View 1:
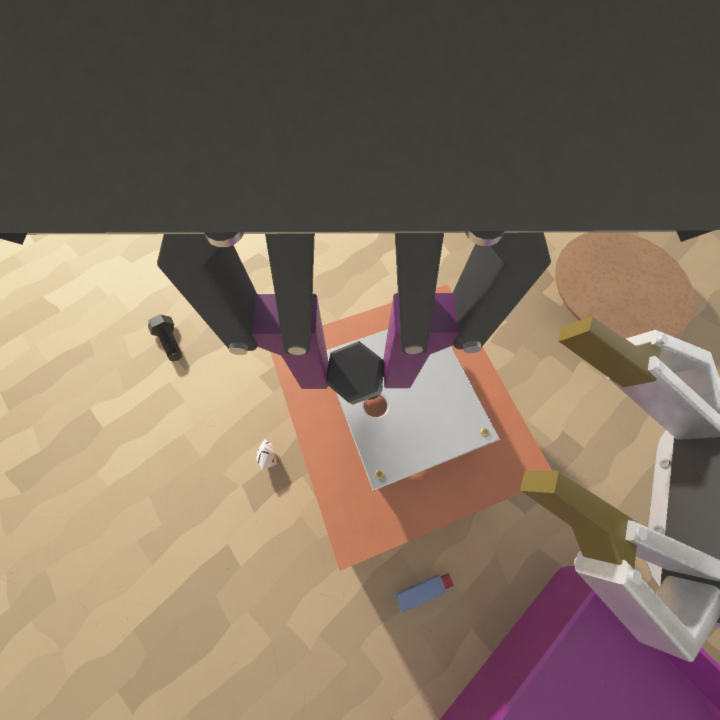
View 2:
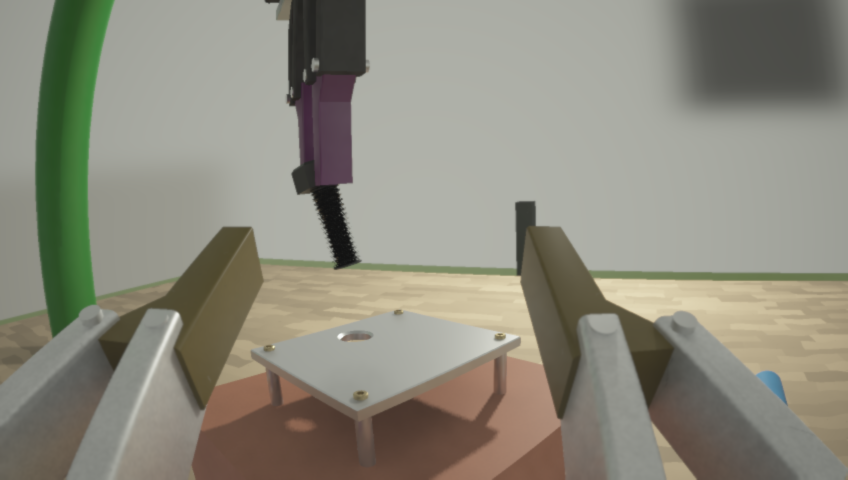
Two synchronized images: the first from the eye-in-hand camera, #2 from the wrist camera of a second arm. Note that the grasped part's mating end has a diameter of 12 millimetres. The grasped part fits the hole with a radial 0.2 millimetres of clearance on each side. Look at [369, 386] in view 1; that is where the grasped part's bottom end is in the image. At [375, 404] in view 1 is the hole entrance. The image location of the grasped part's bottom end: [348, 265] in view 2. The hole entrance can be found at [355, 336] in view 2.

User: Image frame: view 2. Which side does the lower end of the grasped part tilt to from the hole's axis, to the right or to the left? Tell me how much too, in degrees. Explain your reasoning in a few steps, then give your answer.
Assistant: Lower end at [348, 265]
30 mm back along its center line: [325, 191]
If it were straight, that would be at [343, 187]
The difference has a component of 18.6 px to the left
At about 2.6 px/mm, that's 18.6 / 2.6 = 7.2 mm
Its back end leans asin(7.2 / 30) = 14° that way, so its lower end points to the right
Answer: right, 14 degrees
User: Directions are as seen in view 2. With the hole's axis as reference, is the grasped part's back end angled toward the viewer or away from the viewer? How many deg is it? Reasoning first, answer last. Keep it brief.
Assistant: If it were straight, the grasped part would be seen about 80° from end-on
It's seen about 87° from end-on
Its back end leans 87 - 80 = 7° away from the viewer, so its lower end points toward the viewer
Answer: away, 7 degrees
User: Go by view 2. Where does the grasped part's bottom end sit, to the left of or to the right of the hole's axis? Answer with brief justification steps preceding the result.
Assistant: Lower end at [348, 265], hole at [355, 336]
Gap along the axis ≈ 27.3 mm
Pushed straight in, it lands at [353, 333]
Its miss has a component of 2.2 px to the left
Scale that way ≈ 2.53 px/mm
Offset = 2.2 / 2.53 = 0.9 mm
Answer: left
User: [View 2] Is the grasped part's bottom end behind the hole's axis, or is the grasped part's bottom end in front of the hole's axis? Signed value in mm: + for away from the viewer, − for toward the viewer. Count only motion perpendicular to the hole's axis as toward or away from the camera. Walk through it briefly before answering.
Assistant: View 2: lower end at [348, 265], hole at [355, 336]
View 1: lower end at [369, 386], hole at [375, 404]
Let g be the gap along the axis, d the offset away from view 2's camera, and s the offset to the right in view 2
s ≈ -0.9 mm
In view 2 it looks 27.0 mm out along the axis: 0.95 g + 0.31 d = 27.0
In view 1 it looks -3.7 mm across the axis (right is positive): -1.0 d + 0.09 s = -3.7
Solving: g = 27.2 mm, d = 3.6 mm
Answer: 3.6
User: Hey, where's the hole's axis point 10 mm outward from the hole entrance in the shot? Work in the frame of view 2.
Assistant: [353, 311]
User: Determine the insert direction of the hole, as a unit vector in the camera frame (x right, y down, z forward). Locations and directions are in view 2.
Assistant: [0.04, 0.99, 0.12]
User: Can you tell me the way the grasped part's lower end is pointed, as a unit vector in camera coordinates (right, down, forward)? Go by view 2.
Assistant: [0.29, 0.95, 0.04]
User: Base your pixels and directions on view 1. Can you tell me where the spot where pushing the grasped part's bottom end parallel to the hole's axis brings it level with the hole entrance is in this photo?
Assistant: [368, 404]
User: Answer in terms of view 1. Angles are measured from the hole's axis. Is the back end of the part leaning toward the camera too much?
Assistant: Yes
